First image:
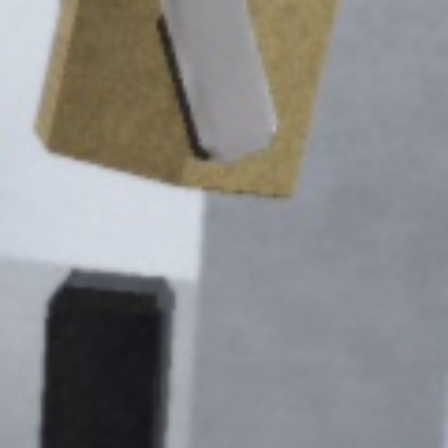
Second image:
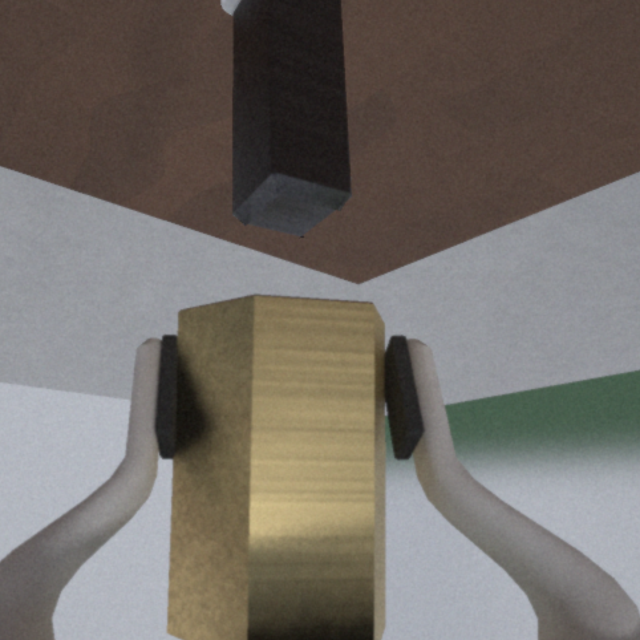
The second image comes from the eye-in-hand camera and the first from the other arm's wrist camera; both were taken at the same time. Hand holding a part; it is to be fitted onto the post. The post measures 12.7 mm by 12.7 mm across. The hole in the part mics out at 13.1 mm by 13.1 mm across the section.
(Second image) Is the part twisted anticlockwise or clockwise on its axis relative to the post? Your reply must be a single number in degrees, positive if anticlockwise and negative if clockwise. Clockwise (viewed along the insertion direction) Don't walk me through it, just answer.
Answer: 14
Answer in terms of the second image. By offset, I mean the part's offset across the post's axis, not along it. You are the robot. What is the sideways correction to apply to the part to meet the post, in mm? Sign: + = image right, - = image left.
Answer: +1 mm
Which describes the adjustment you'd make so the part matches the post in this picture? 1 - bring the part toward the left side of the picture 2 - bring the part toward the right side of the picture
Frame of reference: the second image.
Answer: 2
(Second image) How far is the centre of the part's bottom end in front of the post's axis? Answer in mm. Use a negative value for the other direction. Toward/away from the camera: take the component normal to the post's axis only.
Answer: -4
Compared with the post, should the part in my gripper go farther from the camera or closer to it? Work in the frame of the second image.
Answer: It should go closer to the camera.
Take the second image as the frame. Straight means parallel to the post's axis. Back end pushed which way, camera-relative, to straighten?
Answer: Toward the camera.
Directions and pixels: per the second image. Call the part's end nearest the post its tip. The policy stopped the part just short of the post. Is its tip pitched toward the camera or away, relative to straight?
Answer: Its tip is pitched toward the camera.
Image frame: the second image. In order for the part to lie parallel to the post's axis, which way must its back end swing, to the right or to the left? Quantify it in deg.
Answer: 2° right
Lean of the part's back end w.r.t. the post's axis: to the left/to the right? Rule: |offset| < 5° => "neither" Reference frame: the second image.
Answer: neither
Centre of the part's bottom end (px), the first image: [157, 164]
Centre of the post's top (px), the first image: [112, 281]
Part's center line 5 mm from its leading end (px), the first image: [167, 120]
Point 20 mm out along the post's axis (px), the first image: [122, 101]
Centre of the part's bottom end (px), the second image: [285, 316]
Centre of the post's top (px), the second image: [290, 217]
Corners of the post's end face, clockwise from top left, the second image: [240, 225], [276, 191], [343, 208], [302, 239]
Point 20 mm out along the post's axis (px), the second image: [294, 354]
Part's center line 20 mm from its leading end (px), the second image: [282, 460]
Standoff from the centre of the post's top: 13 mm
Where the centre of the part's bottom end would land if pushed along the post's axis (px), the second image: [283, 230]
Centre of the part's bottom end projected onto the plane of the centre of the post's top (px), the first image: [150, 282]
